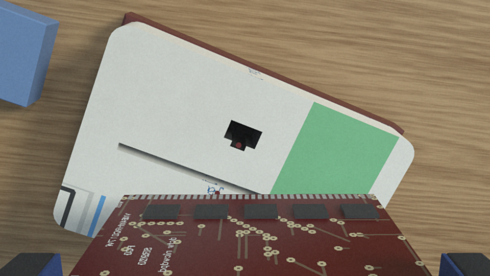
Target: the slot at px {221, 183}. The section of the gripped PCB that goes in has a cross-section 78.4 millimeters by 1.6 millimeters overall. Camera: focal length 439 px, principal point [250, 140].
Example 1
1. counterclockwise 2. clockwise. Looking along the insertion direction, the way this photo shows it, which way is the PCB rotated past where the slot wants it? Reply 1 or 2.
1
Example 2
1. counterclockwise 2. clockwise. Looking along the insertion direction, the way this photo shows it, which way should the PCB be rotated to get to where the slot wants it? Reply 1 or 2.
2
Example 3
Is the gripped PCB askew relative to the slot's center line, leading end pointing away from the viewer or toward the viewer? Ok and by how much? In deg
away, 4°
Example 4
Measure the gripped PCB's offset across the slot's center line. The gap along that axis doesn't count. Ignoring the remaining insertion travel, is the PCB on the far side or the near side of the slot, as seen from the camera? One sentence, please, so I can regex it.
It is on the near side.
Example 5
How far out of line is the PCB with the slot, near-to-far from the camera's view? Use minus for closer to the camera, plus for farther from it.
-6.6 mm
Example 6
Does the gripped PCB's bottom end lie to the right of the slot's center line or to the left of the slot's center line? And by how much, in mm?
right, 9.2 mm
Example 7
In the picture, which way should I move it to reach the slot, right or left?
left
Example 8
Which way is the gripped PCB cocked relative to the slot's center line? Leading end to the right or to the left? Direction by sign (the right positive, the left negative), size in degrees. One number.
+3
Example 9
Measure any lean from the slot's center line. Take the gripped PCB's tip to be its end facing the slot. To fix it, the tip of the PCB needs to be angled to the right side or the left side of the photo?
It needs to be angled to the left side.
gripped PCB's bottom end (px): [249, 196]
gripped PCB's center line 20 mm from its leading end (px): [249, 225]
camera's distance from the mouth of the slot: 16.5 cm
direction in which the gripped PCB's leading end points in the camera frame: [-0.01, -0.27, 0.96]
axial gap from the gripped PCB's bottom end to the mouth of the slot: 25.2 mm
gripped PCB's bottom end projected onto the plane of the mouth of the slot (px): [245, 165]
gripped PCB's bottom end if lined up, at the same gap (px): [221, 217]
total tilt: 5°
